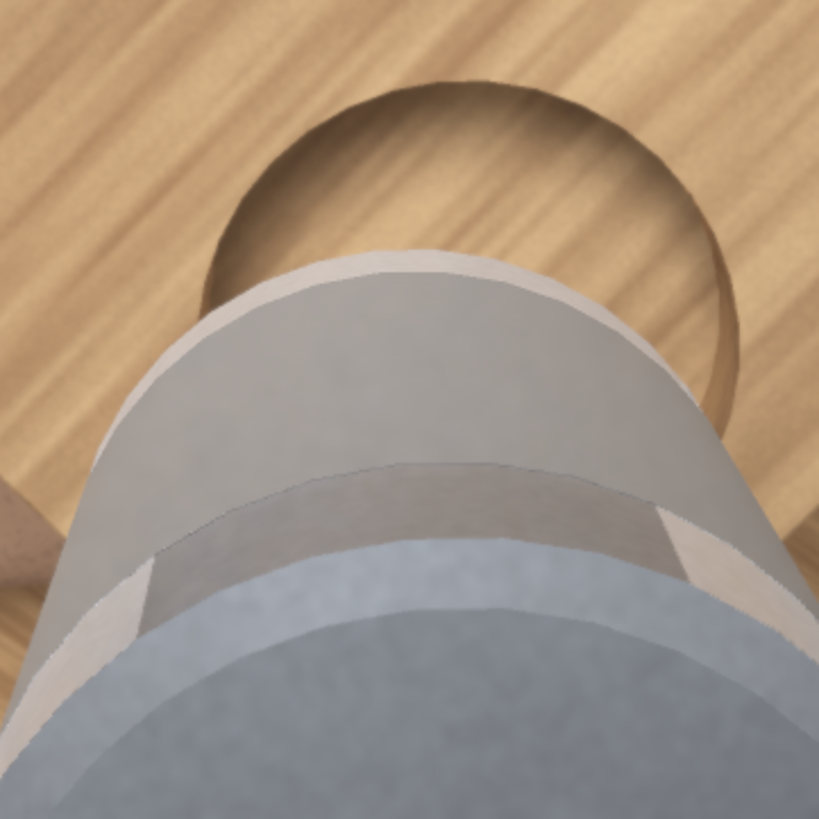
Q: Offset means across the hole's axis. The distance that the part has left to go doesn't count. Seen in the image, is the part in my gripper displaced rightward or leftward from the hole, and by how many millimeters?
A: Leftward, 5 mm

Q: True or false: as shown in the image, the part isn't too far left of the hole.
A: False

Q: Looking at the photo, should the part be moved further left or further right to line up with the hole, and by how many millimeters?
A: Further right, 5 mm

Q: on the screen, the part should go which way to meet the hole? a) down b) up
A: b

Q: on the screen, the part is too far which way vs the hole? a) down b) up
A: a

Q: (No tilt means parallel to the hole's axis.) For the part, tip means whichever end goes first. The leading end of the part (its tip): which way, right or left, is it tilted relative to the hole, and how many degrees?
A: Left, 2°
